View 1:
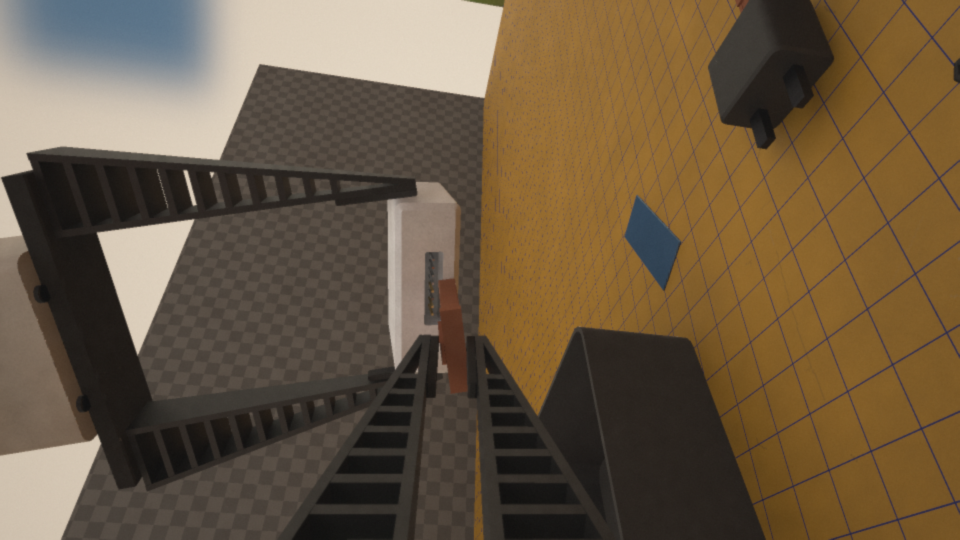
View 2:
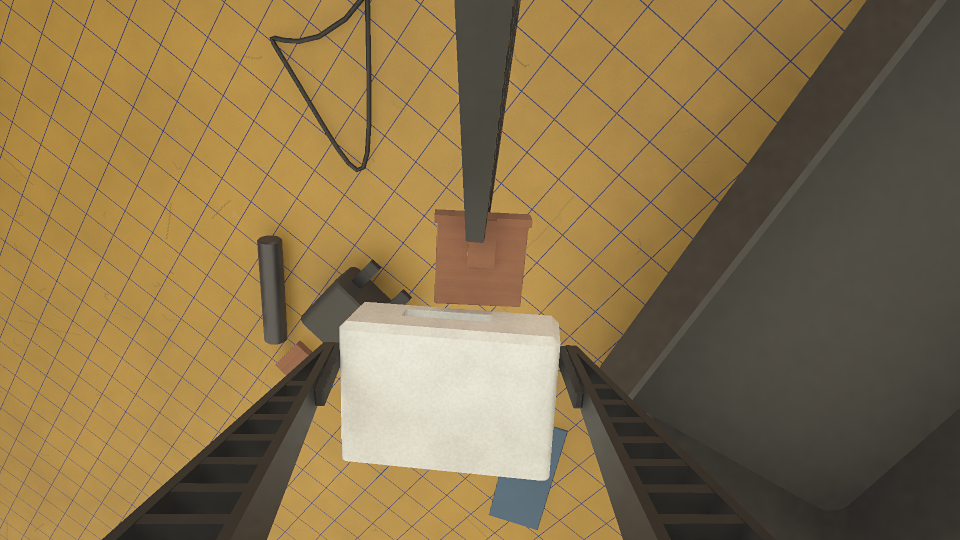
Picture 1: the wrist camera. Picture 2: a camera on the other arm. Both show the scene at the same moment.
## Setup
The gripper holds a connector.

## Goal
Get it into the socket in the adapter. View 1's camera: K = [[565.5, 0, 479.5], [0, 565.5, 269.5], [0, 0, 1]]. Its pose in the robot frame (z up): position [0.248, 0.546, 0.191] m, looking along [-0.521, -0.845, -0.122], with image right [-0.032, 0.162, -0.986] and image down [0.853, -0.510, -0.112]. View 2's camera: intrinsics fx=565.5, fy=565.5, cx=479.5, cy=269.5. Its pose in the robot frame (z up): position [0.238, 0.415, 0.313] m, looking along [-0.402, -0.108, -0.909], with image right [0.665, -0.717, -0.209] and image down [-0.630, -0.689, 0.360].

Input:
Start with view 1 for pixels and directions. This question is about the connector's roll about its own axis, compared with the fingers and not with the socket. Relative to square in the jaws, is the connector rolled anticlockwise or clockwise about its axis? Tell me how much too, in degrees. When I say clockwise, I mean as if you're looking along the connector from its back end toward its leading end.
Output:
Anticlockwise, 8 degrees

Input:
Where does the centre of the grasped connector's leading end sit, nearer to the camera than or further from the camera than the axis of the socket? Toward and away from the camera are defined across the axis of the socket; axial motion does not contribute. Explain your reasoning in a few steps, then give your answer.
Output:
View 1: leading end at [450, 314], socket at [433, 289]
View 2: leading end at [477, 301], socket at [447, 315]
Let g be the gap along the axis, d the offset away from view 1's camera, and s the offset to the right in view 1
s ≈ 2.0 mm
In view 1 it looks 8.9 mm out along the axis: 0.36 g + 0.93 d - 0.02 s = 8.9
In view 2 it looks 3.9 mm out along the axis: 0.94 g + 0.08 d + 0.32 s = 3.9
Solving: g = 2.7 mm, d = 8.6 mm
Answer: Further

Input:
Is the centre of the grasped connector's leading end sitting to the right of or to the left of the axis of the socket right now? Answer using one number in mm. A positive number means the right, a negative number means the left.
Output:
+2.0

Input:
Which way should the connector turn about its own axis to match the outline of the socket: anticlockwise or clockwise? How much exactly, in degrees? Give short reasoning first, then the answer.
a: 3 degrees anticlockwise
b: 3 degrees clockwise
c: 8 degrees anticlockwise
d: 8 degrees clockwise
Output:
Across its leading end, its midline runs from [442, 315] to [459, 312]
Matched to the socket, that would run from [442, 314] to [459, 314]
So it's rolled about 8° anticlockwise
Answer: d

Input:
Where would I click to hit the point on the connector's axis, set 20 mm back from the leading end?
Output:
[454, 344]

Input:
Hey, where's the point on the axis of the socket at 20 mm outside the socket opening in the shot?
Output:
[443, 314]

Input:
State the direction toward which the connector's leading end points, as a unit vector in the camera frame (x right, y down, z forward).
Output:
[-0.10, -0.34, 0.93]

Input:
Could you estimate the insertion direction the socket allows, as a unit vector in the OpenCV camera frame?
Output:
[-0.21, -0.31, 0.93]

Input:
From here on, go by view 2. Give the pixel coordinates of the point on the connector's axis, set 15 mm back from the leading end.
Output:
[480, 249]

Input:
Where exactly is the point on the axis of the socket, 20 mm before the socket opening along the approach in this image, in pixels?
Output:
[449, 240]

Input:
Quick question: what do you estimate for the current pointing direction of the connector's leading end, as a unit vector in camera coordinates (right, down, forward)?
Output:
[-0.07, 0.93, 0.36]

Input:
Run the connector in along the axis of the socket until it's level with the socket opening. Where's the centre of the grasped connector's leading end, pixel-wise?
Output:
[476, 311]

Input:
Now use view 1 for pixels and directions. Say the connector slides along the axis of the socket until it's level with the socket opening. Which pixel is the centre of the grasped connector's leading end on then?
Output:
[449, 310]
